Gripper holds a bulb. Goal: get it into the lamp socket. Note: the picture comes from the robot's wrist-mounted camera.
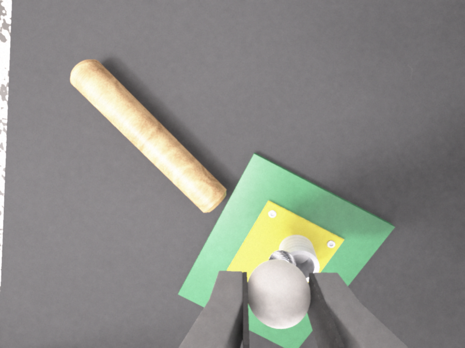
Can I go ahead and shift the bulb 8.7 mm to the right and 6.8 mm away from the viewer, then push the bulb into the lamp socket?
Not yet. Swing the bulb's back end 5 degrees to the right and 12 degrees away from the viewer, pivoting on its leading end. Then make that move, and slide it straight in.
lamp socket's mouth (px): (299, 267)
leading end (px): (281, 262)
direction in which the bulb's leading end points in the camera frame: [0.24, -0.09, 0.97]
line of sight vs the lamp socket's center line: 35 degrees
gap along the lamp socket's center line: 3.9 mm
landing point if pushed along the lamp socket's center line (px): (281, 257)
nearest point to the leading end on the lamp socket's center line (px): (300, 271)
